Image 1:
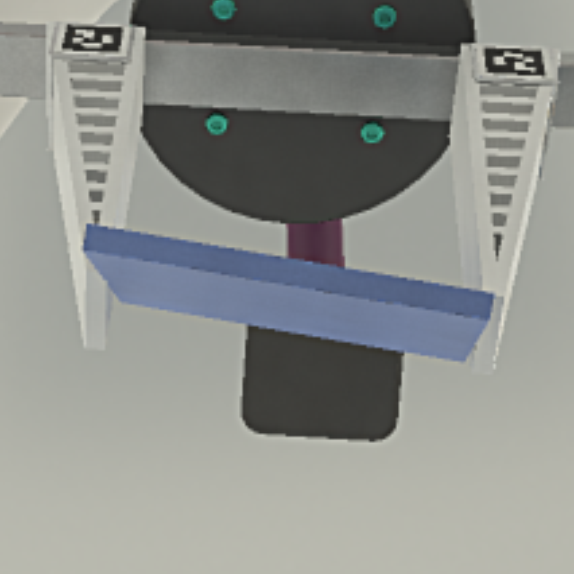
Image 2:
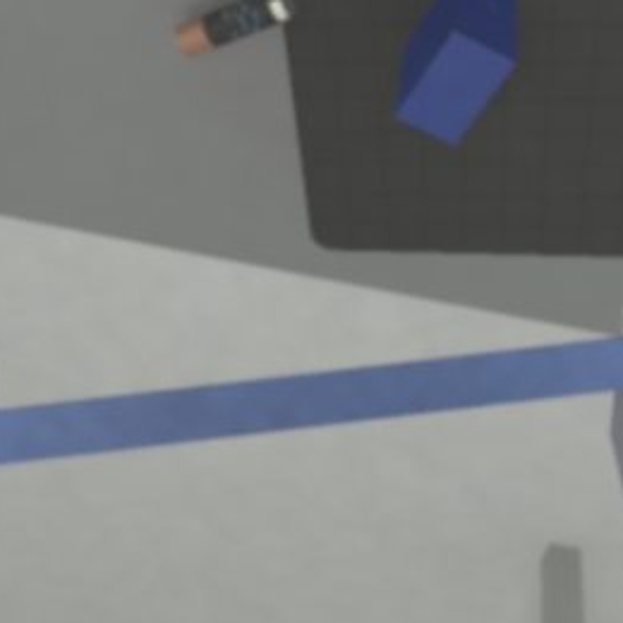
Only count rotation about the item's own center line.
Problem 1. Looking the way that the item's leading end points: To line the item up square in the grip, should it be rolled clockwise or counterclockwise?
clockwise
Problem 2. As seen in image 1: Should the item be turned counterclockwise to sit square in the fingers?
yes
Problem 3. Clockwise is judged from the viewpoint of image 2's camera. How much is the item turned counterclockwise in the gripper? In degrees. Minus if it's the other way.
7
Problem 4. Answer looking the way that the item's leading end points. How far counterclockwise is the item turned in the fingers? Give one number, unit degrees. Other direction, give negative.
7
